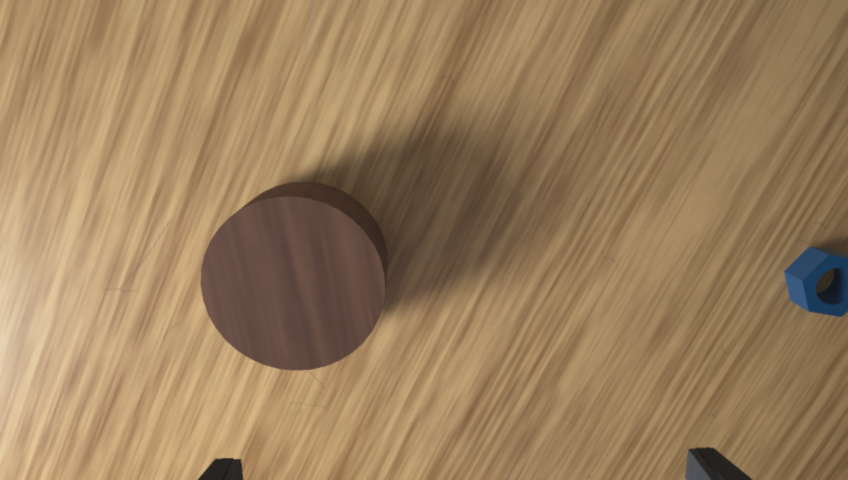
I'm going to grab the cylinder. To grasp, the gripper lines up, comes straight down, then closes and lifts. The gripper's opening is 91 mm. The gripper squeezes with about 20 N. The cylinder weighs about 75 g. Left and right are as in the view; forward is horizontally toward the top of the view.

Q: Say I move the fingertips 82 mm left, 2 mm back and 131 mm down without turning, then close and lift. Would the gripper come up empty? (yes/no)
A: yes

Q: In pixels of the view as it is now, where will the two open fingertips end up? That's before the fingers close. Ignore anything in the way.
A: (124, 279) and (349, 275)

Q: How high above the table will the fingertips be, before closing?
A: 17 mm
